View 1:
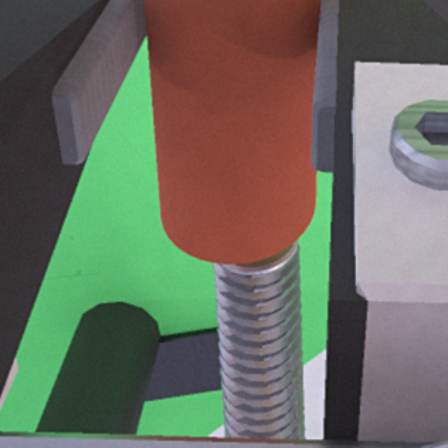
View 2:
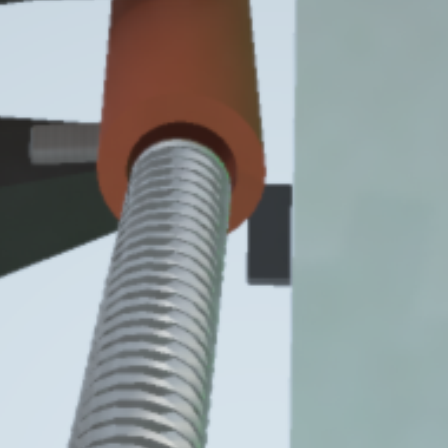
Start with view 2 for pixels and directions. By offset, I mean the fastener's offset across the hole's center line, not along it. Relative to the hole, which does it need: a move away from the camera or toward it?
away
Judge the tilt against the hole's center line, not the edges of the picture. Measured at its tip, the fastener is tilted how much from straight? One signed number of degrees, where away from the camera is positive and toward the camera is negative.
+2.2°
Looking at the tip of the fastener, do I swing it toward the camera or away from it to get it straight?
Toward
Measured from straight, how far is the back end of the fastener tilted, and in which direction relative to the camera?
2.2°, toward the camera
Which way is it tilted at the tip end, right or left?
right
